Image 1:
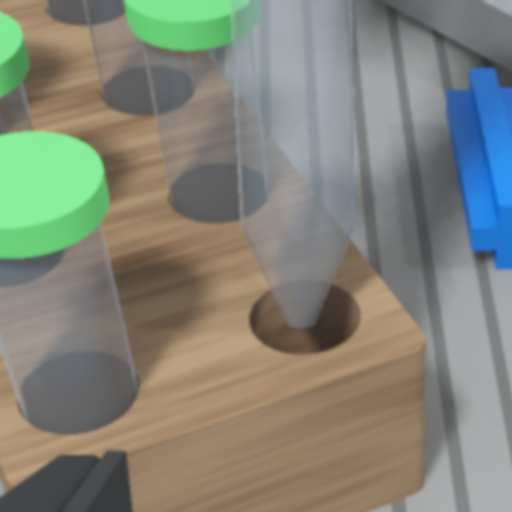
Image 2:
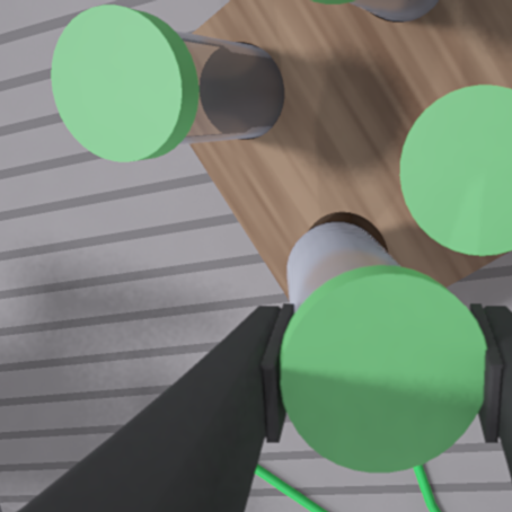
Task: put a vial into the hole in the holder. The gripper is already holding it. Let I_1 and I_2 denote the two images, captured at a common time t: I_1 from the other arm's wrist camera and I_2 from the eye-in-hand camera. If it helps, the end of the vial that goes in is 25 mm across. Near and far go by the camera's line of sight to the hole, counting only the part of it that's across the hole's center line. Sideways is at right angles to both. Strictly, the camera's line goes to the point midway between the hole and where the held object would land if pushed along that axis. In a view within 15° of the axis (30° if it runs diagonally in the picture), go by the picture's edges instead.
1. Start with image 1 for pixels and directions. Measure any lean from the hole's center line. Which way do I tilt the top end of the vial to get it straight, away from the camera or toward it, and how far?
Toward the camera, 24 degrees

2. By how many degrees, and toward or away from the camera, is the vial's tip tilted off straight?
24 degrees, toward the camera.

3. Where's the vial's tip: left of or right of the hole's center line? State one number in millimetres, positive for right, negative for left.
-1

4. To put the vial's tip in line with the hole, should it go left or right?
right

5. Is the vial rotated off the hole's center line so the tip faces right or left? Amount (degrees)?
left, 3 deg

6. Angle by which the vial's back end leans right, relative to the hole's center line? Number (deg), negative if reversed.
3

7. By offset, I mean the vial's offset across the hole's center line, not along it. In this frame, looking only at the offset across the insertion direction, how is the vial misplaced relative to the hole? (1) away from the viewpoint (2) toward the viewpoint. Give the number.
2

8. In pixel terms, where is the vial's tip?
(301, 323)

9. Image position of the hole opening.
(305, 316)

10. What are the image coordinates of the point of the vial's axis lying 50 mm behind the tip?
(294, 97)

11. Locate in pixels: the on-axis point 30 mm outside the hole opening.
(295, 210)

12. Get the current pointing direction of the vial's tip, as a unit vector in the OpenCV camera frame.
[-0.02, 0.92, 0.39]

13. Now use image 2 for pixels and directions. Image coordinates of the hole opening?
(344, 257)

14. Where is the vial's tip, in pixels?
(329, 256)

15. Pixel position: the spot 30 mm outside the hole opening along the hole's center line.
(305, 282)

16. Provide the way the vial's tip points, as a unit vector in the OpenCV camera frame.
[-0.16, -0.24, 0.96]

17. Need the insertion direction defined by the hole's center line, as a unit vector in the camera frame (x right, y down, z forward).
[0.27, -0.26, 0.93]

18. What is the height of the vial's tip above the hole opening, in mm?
1 mm

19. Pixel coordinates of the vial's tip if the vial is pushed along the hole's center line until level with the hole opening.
(331, 255)

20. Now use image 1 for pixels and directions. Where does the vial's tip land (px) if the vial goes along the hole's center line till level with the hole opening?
(301, 328)
